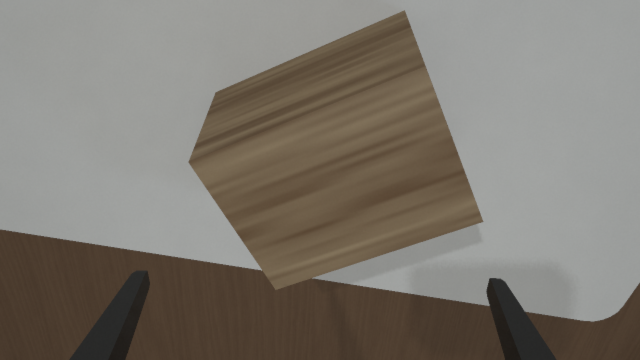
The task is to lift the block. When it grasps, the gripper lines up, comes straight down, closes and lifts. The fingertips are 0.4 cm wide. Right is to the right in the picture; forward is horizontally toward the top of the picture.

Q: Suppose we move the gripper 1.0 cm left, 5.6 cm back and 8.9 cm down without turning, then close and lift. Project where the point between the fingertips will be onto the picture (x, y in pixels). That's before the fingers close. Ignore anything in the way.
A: (294, 223)

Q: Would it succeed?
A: No.
